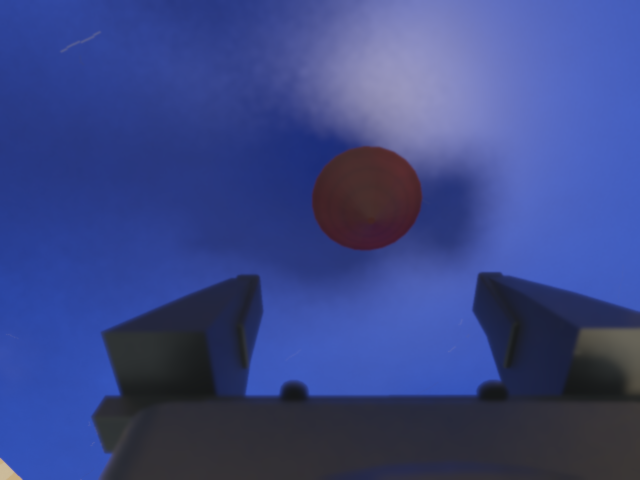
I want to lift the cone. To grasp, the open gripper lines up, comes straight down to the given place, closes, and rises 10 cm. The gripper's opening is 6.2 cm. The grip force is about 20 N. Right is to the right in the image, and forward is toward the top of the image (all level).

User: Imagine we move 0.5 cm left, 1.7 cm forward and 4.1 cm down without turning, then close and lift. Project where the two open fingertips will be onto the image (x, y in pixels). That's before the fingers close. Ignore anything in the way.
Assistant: [262, 195] and [430, 192]

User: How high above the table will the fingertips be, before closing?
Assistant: 0.8 cm

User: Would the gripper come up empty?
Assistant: Yes

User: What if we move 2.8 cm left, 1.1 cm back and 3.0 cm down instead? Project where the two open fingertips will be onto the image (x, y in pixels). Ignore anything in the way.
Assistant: [203, 274] and [367, 272]

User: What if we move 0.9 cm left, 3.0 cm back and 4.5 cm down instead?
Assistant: [260, 295] and [405, 294]

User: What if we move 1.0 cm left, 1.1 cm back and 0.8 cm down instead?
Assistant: [237, 309] and [430, 307]

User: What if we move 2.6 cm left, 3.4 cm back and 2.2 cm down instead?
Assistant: [207, 336] and [370, 336]

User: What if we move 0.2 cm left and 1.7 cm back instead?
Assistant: [260, 339] and [460, 338]

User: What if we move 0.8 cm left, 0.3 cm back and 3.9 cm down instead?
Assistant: [256, 247] and [417, 245]
